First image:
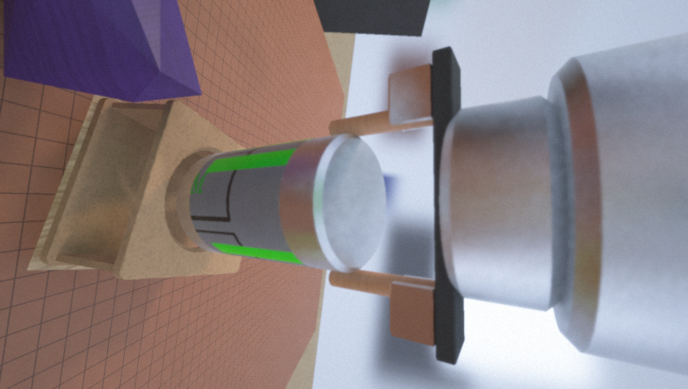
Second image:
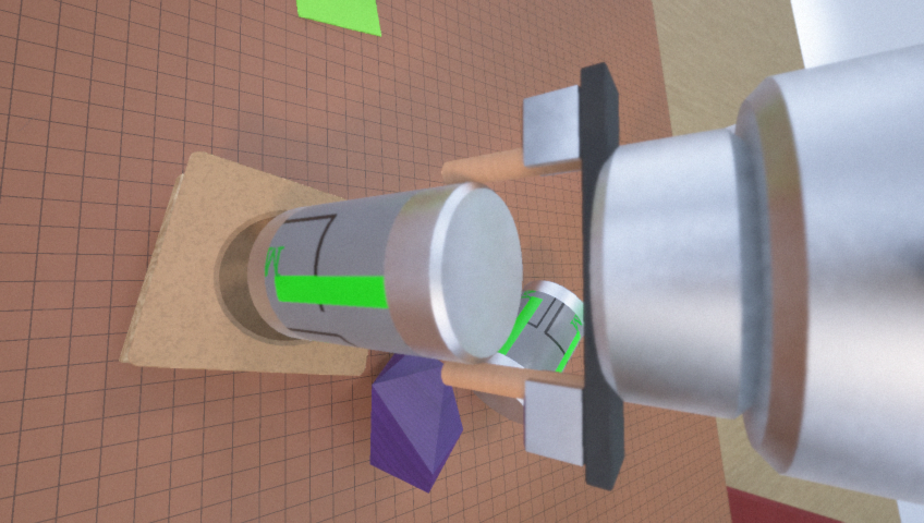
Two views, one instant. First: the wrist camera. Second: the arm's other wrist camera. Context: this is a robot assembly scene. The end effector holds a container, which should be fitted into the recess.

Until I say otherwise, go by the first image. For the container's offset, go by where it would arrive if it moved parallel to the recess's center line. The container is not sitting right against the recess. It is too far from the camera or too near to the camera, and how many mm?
Too near to the camera, by 2.8 mm.

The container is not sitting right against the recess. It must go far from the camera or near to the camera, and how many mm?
Far from the camera, by 2.8 mm.

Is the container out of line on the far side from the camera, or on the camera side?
On the camera side, 2.8 mm.

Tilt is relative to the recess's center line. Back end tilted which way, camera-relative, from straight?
Toward the camera.

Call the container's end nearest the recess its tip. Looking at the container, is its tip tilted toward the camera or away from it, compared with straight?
away

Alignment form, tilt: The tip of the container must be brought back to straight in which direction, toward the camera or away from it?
The tip must be brought back 19.9° toward the camera.

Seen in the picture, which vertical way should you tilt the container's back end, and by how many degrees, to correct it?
Down, 4.2°
